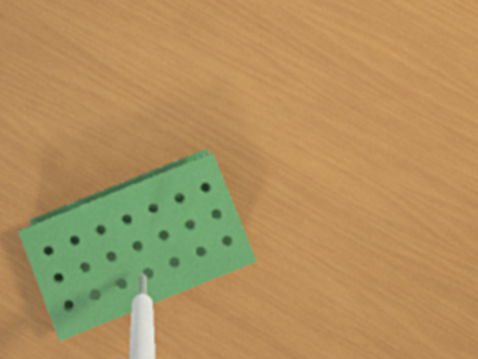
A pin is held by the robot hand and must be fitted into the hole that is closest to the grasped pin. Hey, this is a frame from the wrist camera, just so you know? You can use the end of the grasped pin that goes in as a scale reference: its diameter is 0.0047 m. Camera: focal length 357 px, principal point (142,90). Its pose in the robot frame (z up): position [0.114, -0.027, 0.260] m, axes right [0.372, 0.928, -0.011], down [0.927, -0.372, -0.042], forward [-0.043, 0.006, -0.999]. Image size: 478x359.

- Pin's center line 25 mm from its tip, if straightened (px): (142,294)
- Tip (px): (142,272)

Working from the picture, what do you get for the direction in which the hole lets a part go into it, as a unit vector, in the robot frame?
[0.00, 0.00, -1.00]

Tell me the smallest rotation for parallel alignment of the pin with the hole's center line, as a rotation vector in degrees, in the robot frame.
[0, 0, 0]
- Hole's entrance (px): (147,273)

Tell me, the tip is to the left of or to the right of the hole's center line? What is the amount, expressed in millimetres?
3.3 mm left

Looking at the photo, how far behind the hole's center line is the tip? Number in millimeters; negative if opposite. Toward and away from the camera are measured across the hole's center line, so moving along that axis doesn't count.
-5.0

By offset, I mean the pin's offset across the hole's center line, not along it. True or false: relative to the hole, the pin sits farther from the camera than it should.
False

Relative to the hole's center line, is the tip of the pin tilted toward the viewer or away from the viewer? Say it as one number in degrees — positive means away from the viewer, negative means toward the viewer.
0
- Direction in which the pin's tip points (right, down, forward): [0.00, 0.04, 1.00]
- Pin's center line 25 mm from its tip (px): (142,294)
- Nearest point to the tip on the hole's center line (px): (148,281)

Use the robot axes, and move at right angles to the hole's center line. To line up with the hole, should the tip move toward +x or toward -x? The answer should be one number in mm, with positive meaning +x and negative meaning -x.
5.9
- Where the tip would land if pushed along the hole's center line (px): (142,265)
